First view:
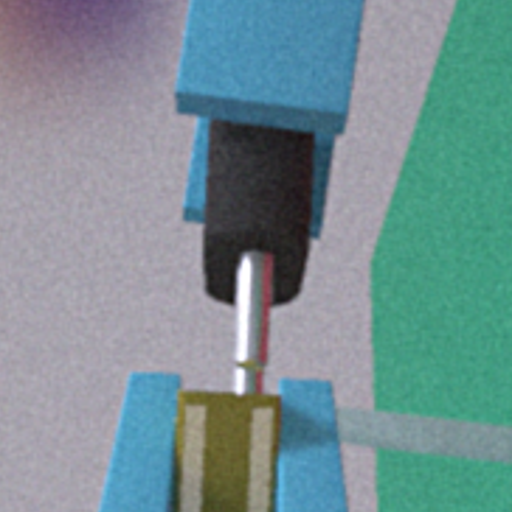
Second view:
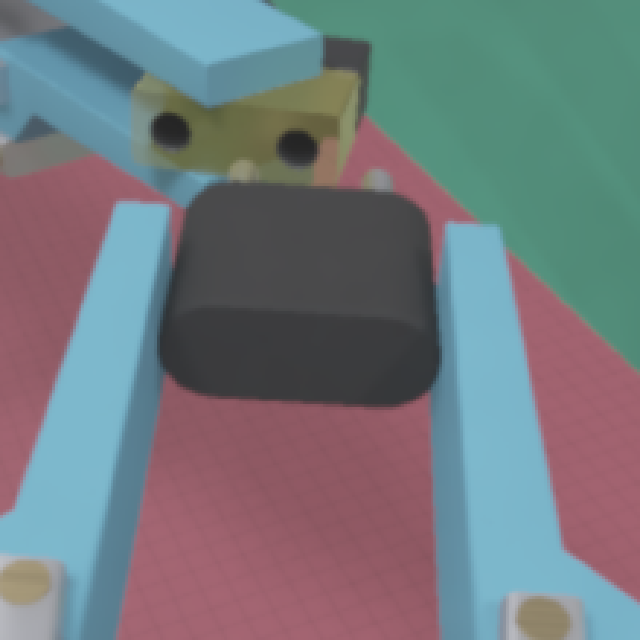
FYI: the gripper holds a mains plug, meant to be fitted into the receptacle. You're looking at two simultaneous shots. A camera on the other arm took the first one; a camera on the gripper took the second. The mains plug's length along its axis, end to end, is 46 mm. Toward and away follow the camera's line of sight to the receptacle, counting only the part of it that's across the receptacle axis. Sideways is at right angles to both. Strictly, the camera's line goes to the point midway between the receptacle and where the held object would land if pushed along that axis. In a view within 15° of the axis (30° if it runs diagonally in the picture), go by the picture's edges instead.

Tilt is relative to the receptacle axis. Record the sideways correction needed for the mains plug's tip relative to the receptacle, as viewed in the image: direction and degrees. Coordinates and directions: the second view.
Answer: Right, 8°
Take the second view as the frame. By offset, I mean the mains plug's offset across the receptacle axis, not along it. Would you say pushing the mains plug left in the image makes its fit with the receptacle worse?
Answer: No
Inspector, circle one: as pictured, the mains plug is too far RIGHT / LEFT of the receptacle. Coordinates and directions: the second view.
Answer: Right
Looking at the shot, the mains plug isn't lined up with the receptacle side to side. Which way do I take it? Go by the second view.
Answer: Left
